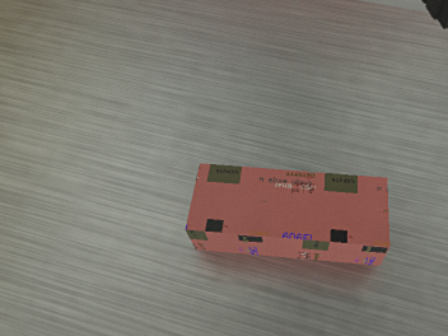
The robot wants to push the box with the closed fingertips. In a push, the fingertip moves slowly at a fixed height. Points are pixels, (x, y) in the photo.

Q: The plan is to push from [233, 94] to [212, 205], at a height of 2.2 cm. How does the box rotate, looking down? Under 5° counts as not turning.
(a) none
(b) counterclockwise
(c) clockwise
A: b
